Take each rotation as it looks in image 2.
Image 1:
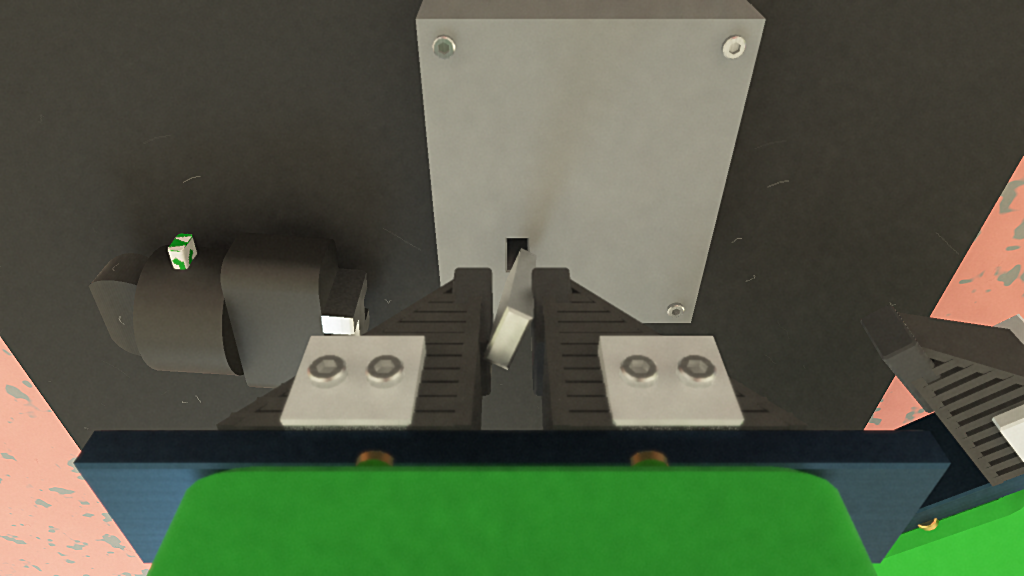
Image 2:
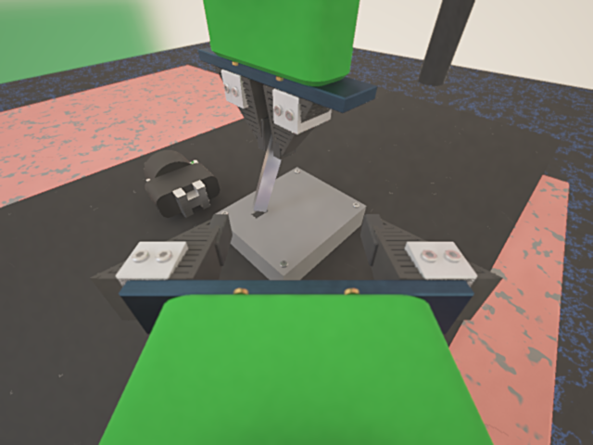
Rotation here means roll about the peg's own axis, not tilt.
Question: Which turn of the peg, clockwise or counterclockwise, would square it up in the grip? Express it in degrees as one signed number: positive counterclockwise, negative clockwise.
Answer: 24
